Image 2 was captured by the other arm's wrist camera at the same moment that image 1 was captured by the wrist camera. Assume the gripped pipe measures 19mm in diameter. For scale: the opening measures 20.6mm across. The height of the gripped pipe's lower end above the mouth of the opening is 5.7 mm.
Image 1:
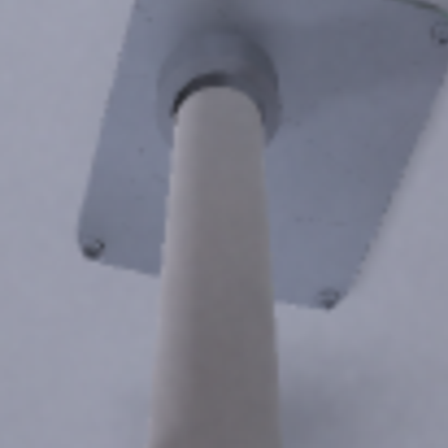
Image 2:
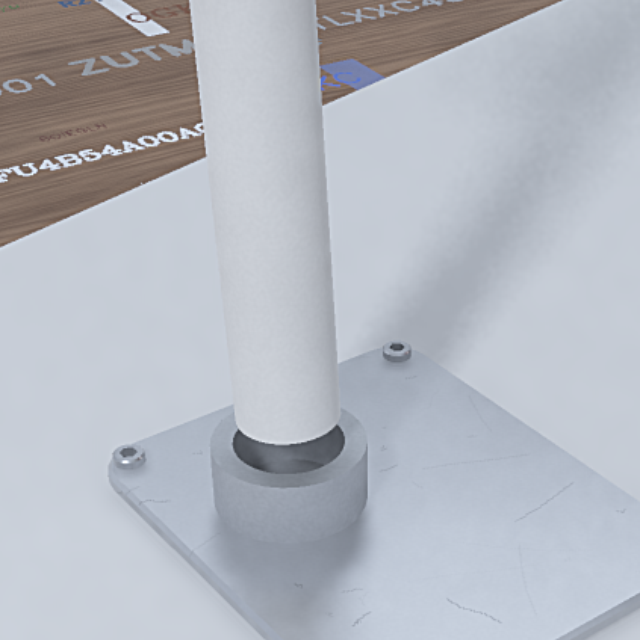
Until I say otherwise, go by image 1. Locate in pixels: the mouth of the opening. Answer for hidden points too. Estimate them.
(218, 112)
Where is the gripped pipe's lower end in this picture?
(218, 125)
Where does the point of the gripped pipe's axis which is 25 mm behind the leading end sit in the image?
(217, 184)
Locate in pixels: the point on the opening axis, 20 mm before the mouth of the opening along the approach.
(218, 160)
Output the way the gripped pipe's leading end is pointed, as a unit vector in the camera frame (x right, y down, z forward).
[0.01, -0.49, 0.87]
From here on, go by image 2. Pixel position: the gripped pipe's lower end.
(288, 414)
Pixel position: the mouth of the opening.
(288, 440)
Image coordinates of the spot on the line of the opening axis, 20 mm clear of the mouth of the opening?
(285, 347)
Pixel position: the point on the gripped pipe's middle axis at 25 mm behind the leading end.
(277, 292)
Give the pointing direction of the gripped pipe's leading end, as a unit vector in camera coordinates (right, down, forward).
[0.02, 0.83, 0.56]
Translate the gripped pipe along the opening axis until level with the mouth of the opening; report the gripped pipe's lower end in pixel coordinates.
(289, 440)
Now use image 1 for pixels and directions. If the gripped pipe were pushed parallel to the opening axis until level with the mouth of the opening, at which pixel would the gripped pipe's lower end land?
(218, 112)
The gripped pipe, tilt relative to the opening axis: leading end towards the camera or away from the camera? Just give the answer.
Away
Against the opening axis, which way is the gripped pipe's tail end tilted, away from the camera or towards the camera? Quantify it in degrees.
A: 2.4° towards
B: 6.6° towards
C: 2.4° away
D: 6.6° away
A
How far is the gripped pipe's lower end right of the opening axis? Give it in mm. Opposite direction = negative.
+0.1
